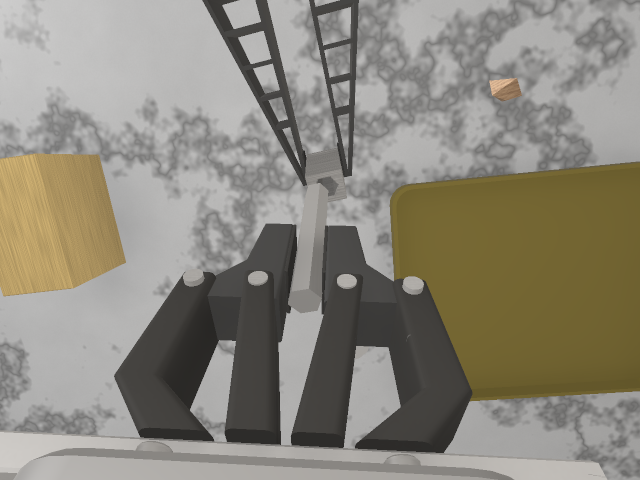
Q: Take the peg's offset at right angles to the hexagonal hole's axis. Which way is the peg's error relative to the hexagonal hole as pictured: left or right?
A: Left
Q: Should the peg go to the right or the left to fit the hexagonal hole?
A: It should go to the right.
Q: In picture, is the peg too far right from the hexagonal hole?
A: No
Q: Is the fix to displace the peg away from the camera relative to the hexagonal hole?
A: Yes
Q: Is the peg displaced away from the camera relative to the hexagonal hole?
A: No
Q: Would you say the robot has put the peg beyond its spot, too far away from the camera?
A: No
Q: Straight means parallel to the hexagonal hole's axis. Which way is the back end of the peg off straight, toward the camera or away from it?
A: Away from the camera, by 2°.
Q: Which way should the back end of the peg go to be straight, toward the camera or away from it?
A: Toward the camera, by 2°.
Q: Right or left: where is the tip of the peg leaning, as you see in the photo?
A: right
